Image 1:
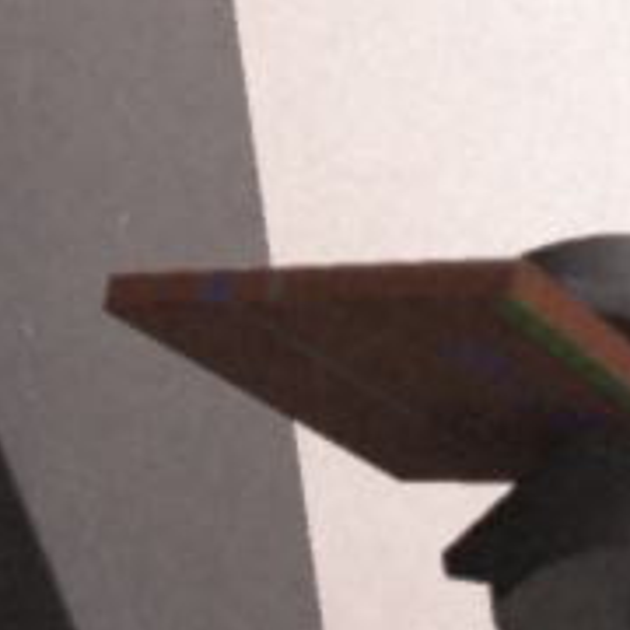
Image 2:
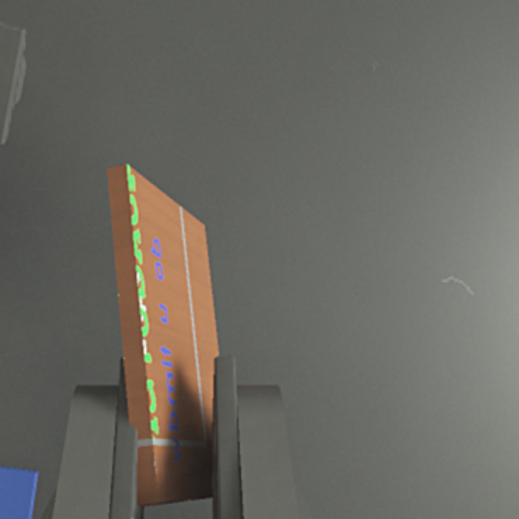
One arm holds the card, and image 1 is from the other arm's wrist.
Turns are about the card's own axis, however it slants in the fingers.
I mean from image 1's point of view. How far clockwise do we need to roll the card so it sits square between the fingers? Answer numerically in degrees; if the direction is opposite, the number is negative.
-19
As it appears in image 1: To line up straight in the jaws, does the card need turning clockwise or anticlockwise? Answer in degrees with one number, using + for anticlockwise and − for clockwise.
19
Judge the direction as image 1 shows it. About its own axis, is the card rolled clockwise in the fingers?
Yes
